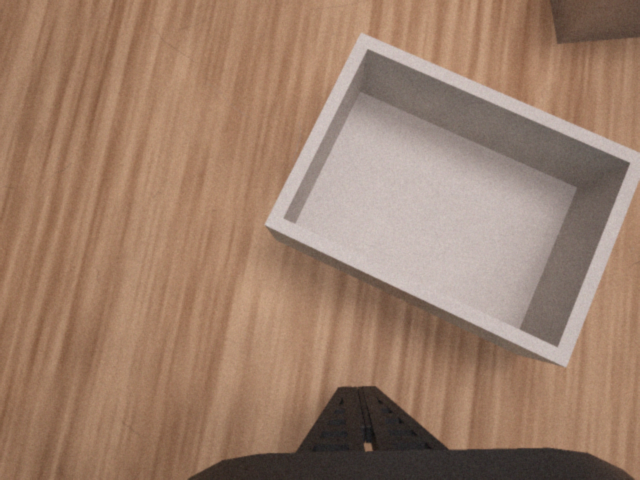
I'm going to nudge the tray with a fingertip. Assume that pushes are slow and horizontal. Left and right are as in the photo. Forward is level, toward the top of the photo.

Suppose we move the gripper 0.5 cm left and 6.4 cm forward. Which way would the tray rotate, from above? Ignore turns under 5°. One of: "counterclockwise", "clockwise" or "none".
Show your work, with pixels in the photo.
The push goes from (357, 393) to (340, 203).
In the photo, it goes mostly up.
The center of mass is at (440, 205). Projected to the push's height, it's at (436, 208).
The push's line passes left of the center of mass.
Pushing up, left of the center of mass, turns it clockwise.
Answer: clockwise
